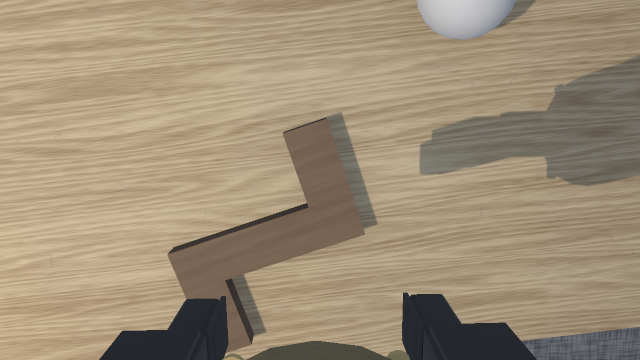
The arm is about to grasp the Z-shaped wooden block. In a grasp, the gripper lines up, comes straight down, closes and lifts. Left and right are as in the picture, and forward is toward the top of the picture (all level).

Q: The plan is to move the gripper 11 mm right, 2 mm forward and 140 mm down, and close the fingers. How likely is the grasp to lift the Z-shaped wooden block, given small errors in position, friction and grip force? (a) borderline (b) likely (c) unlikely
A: c

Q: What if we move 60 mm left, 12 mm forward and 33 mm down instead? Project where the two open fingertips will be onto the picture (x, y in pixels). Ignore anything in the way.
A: [95, 254] and [242, 251]

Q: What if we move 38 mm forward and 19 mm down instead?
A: [233, 199] and [395, 196]

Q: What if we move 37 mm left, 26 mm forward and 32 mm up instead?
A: [56, 294] and [290, 290]

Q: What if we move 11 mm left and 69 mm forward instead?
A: [181, 119] and [374, 117]

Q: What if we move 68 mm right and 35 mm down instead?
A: [402, 277] and [543, 274]

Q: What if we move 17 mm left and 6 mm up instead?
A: [173, 329] and [355, 325]
